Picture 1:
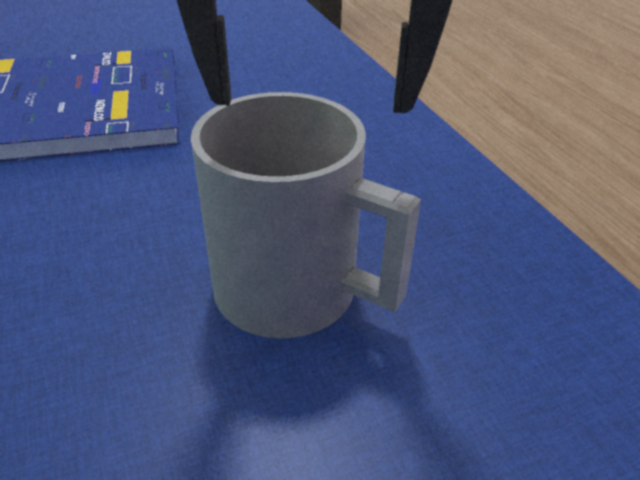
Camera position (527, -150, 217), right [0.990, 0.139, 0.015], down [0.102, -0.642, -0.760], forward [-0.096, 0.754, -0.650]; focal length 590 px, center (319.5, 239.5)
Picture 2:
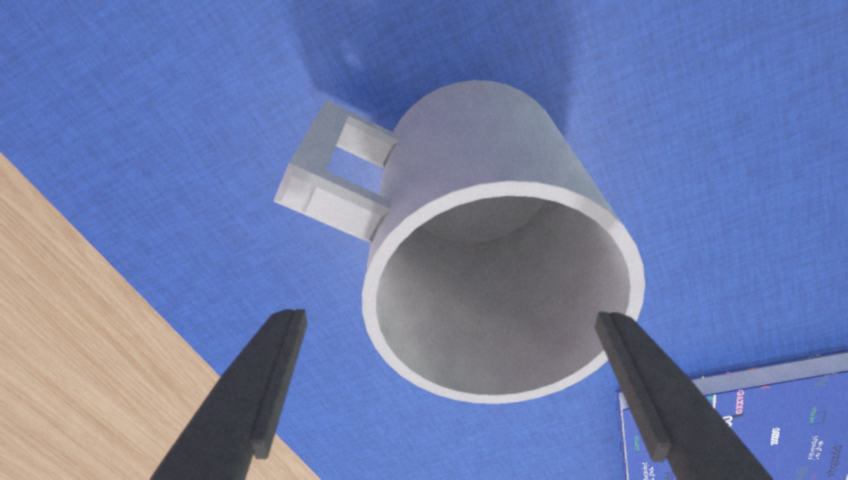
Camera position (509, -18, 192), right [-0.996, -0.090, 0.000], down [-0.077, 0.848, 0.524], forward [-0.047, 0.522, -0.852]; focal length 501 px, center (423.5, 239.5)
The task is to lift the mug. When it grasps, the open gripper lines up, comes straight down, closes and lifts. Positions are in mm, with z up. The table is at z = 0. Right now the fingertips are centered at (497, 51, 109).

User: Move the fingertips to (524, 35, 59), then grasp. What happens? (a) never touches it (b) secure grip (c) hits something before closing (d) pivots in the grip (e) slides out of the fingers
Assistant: c

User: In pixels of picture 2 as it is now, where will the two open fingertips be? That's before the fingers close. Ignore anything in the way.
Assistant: (242, 147) and (463, 149)

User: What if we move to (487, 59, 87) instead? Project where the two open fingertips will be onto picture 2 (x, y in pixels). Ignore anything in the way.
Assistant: (361, 285) and (597, 287)

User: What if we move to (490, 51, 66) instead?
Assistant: (359, 219) and (573, 221)

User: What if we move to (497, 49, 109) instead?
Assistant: (306, 307) and (598, 310)
